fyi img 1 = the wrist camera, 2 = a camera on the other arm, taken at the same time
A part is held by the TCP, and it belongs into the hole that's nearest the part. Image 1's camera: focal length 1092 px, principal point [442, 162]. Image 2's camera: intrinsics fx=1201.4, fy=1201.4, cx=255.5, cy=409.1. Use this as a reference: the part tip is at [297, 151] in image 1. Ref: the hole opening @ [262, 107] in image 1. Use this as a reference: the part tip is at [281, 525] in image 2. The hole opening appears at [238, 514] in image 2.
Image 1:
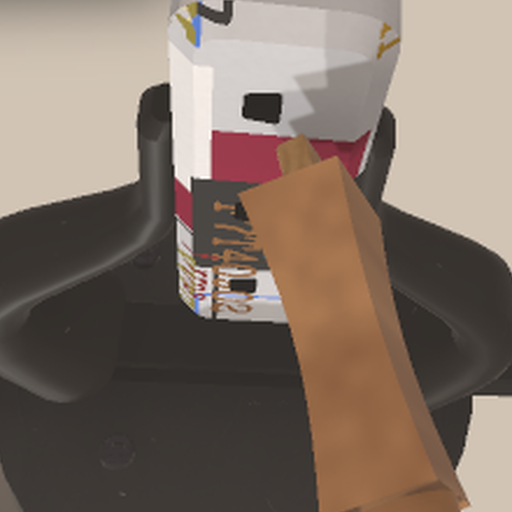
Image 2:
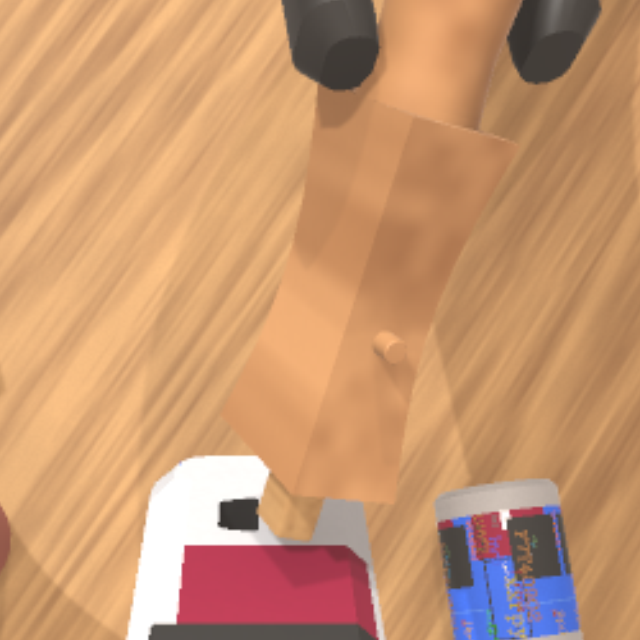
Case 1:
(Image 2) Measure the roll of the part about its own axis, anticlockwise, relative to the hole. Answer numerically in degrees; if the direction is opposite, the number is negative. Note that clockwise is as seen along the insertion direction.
23
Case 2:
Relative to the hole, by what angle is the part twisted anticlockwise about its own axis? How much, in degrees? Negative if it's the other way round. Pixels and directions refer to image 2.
23
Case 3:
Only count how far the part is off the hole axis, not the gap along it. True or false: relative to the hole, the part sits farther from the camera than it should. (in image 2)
False
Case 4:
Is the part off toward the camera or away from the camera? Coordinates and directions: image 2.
toward the camera
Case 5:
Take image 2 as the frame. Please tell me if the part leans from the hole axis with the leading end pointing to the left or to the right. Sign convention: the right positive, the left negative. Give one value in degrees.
-16
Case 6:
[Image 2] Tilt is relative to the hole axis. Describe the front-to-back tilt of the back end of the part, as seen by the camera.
Leaning away from the camera
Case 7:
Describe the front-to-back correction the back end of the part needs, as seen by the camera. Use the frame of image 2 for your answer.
Leaning toward the camera
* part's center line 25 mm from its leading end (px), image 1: [373, 418]
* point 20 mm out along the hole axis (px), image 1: [245, 336]
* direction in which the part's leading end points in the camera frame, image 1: [-0.30, -0.83, 0.46]
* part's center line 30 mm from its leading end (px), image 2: [403, 145]
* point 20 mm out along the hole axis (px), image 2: [237, 279]
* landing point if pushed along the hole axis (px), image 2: [281, 543]
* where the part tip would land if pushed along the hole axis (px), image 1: [298, 135]
